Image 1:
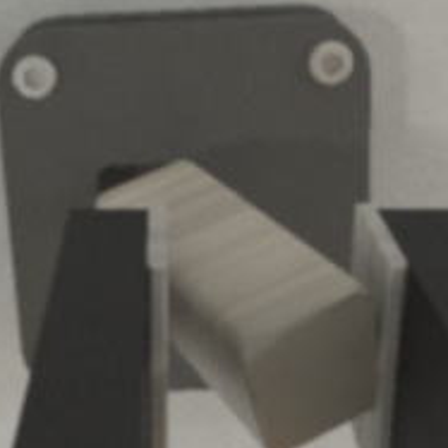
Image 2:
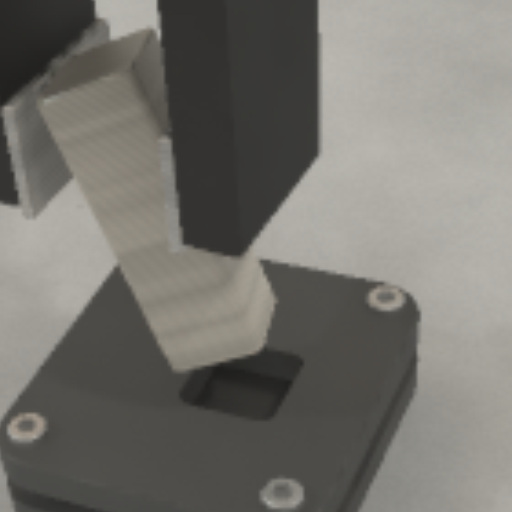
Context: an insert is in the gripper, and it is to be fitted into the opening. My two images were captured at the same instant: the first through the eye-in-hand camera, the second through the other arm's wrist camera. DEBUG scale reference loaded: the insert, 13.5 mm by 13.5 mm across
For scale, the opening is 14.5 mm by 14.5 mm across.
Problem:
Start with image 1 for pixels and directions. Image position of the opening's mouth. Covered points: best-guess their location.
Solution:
[152, 215]
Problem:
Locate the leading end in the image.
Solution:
[156, 223]
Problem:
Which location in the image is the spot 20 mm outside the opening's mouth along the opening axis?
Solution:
[151, 274]
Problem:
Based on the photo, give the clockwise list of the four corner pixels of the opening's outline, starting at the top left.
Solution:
[95, 166], [204, 161], [208, 262], [102, 267]
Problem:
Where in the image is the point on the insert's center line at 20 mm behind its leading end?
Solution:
[222, 284]
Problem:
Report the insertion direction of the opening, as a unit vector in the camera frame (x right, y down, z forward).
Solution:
[0.00, -0.30, 0.95]
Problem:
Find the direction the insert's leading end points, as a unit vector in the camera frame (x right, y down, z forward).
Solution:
[-0.36, -0.28, 0.89]
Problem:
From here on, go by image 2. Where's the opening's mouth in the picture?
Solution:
[241, 378]
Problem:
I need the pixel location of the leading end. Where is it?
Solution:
[225, 336]
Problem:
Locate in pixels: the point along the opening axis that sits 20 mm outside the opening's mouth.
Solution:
[232, 265]
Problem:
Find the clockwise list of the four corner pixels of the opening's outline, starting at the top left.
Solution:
[214, 336], [307, 357], [270, 424], [173, 401]
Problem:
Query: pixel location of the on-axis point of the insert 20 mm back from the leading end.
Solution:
[165, 211]
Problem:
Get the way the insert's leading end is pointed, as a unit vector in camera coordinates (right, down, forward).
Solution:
[0.41, 0.74, 0.53]
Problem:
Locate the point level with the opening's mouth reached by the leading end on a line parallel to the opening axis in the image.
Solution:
[230, 388]
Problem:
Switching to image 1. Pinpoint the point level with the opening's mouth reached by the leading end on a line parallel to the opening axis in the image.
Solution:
[156, 197]
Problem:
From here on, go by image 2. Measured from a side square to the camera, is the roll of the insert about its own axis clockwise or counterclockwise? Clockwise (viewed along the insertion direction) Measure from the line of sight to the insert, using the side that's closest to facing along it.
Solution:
Clockwise
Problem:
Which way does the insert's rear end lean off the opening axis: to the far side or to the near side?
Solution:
Far side
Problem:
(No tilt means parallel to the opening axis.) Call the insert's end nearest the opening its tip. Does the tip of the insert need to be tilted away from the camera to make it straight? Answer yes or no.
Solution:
yes
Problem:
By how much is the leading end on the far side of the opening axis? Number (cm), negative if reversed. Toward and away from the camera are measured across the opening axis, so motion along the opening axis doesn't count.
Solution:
-0.19
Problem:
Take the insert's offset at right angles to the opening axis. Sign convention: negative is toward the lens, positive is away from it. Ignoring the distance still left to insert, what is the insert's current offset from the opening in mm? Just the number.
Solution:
-1.9
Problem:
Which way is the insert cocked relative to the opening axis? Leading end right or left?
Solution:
Right
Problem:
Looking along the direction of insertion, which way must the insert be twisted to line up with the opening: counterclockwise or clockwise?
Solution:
clockwise
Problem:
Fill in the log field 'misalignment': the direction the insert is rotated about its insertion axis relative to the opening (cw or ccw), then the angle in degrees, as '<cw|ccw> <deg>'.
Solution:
ccw 14
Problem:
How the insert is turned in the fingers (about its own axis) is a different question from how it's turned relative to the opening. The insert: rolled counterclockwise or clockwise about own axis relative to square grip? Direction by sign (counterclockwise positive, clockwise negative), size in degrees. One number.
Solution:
17
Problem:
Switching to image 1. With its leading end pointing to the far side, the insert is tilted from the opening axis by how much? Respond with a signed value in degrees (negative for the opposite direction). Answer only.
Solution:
0
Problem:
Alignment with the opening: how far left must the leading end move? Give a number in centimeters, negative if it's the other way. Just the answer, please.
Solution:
0.05
